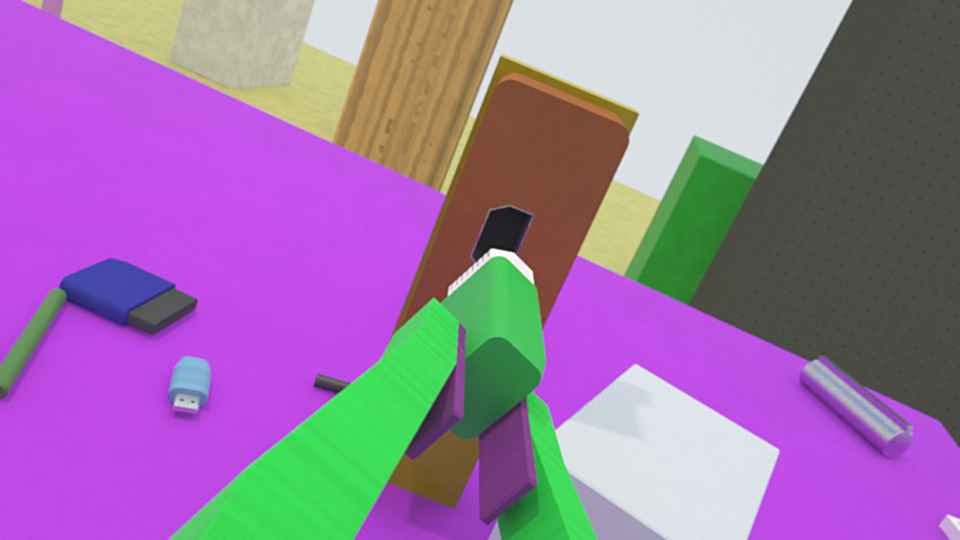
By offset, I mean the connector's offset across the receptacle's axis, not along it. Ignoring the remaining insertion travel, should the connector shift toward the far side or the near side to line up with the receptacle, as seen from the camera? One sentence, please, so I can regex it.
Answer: It should shift toward the near side.
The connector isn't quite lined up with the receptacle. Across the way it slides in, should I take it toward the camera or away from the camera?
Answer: toward
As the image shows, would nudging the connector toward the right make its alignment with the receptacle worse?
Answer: No
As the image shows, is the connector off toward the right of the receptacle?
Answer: No
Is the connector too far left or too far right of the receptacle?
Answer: left
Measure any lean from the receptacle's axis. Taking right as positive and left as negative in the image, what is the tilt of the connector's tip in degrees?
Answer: -4°
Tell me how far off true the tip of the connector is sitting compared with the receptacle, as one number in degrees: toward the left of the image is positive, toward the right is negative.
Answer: 4°
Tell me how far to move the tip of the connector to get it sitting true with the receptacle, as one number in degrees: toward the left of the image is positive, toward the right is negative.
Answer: -4°
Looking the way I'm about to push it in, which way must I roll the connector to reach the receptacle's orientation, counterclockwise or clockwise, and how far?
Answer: Counterclockwise, 25°.
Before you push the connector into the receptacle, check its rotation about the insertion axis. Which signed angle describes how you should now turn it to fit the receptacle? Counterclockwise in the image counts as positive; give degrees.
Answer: +25°
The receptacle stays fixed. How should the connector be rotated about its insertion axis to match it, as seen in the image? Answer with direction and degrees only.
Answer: counterclockwise 25 degrees
